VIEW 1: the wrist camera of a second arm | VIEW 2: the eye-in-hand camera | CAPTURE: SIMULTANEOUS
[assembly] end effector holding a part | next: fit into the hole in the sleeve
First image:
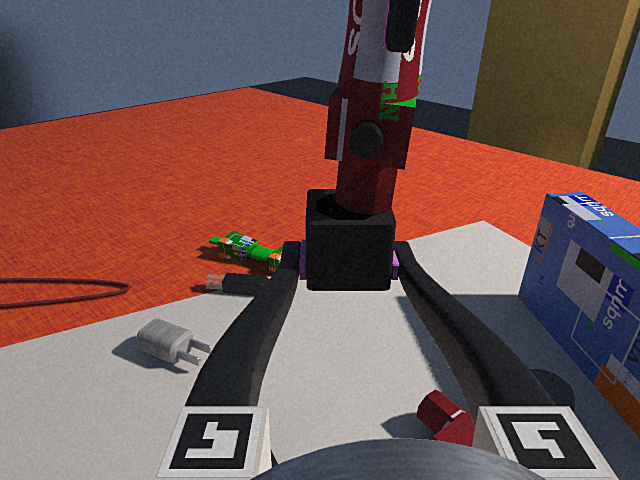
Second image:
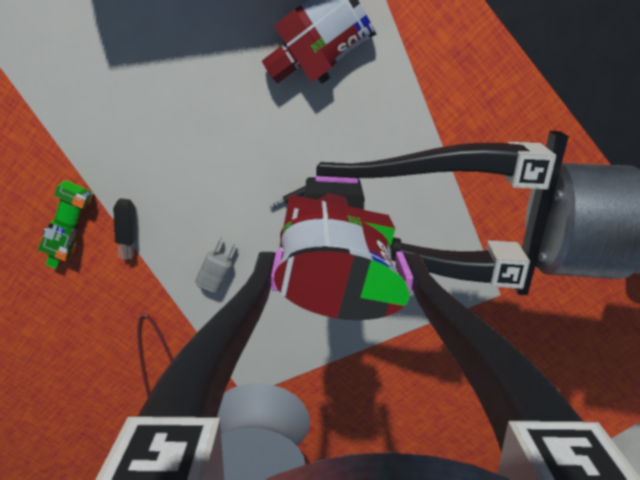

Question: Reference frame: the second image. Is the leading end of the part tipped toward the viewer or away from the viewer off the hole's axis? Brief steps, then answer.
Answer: Leading end at (331, 212)
50 mm back along its center line: (337, 253)
If it were straight, that would be at (334, 261)
The difference has a component of 7.7 px toward the viewer
At about 2.21 px/mm, that's 7.7 / 2.21 = 3.5 mm
Its back end leans asin(3.5 / 50) = 4° that way, so its leading end points away from the viewer
=> away
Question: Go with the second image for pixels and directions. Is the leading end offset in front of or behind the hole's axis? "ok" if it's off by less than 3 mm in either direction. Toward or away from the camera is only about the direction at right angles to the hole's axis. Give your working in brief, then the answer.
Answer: The second image: leading end at (331, 212), hole at (333, 222)
The first image: leading end at (363, 201), hole at (348, 205)
Let g be the gap along the axis, d the offset away from the second image's camera, and s the offset to the right in the second image
s ≈ -0.8 mm
In the second image it looks -4.7 mm out along the axis: 0.41 g + 0.91 d = -4.7
In the first image it looks 1.5 mm out along the axis: 0.91 g - 0.07 d - 0.42 s = 1.5
Solving: g = 0.9 mm, d = -5.5 mm
=> in front
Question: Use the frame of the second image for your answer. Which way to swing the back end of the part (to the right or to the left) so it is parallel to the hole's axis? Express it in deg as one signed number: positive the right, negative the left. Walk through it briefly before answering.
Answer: Leading end at (331, 212)
50 mm back along its center line: (337, 253)
If it were straight, that would be at (334, 261)
The difference has a component of 3.1 px to the right
At about 2.51 px/mm, that's 3.1 / 2.51 = 1.2 mm
Its back end leans asin(1.2 / 50) = 1° that way, so its leading end points to the left
=> -1
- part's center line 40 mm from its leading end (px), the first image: (379, 85)
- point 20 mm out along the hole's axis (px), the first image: (350, 150)
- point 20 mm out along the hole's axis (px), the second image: (335, 239)
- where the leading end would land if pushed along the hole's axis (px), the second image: (331, 212)
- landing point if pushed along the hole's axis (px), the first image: (363, 204)
